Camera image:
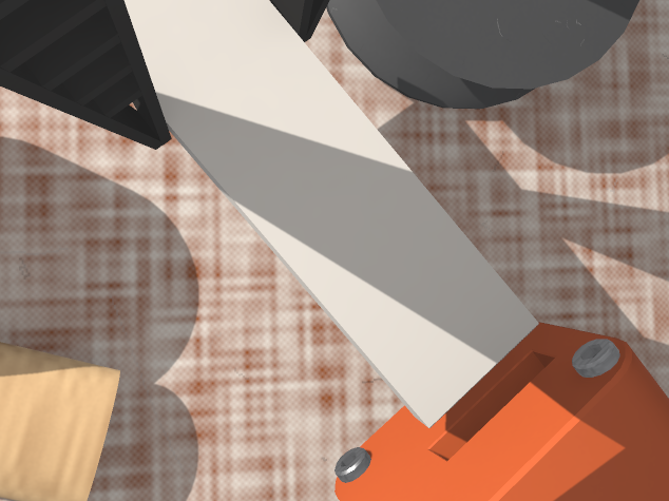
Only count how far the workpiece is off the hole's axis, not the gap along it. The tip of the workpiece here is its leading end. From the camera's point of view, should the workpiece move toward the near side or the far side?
Toward the far side.

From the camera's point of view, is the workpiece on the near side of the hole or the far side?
The near side.

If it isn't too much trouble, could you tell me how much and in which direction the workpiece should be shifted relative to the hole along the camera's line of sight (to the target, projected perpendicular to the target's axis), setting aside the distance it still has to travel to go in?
4.1 mm away from the camera

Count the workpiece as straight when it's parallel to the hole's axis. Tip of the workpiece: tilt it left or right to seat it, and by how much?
Left by 3°

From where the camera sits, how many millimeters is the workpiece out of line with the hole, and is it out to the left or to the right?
1.1 mm, to the right

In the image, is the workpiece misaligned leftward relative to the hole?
No

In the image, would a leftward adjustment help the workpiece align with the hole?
Yes

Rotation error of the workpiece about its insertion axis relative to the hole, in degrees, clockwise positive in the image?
+4
